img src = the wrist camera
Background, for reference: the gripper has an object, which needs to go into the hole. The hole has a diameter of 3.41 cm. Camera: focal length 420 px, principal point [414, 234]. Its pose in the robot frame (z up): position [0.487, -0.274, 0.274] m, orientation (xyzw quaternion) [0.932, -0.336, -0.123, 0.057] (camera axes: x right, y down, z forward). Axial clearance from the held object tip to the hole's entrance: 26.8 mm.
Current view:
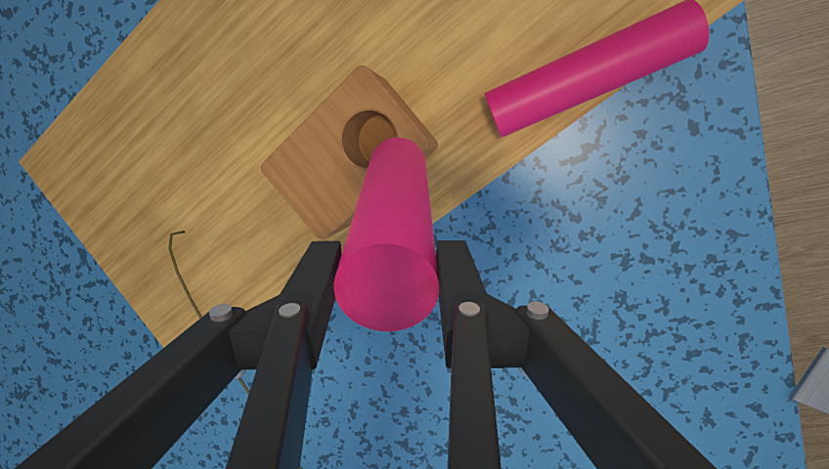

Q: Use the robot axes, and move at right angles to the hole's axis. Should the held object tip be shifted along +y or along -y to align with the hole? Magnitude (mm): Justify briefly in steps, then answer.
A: Move right ≈ -24.3 mm, along [0.76, -0.65, 0.00]
Move down in the image ≈ -13.9 mm, along [-0.65, -0.76, 0.00]
y: -24.3 × -0.65 + -13.9 × -0.76 = 26.4 mm
Final answer: 26.4 mm +y

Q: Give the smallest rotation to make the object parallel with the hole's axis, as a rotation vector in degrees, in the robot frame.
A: [-19, 2, 0]

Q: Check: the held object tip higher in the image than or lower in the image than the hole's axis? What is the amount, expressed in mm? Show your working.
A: Tip at [398, 165], hole at [368, 139]
Gap along the axis ≈ 26.8 mm
Pushed straight in, it lands at [408, 163]
Its miss has a component of 23.9 px down in the image
Scale that way ≈ 1.72 px/mm
Offset = 23.9 / 1.72 = 13.9 mm
Final answer: 13.9 mm lower

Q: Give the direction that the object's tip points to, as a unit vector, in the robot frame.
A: [0.03, 0.33, -0.94]

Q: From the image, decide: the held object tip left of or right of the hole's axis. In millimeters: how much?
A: 24.3 mm right

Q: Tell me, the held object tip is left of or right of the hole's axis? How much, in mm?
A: 24.3 mm right

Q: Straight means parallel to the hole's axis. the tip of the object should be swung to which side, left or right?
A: right

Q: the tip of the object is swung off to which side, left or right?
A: left

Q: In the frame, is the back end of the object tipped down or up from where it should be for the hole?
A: down
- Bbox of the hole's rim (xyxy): [341, 110, 396, 168]
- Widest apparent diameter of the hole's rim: 59 px
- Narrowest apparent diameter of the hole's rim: 55 px
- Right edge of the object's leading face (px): [425, 163]
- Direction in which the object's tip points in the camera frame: [-0.01, -0.45, 0.89]
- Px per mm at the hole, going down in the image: 1.7
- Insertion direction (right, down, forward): [0.19, -0.19, 0.96]
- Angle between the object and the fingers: 0°
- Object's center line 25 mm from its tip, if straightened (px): [385, 166]
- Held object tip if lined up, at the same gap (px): [353, 138]
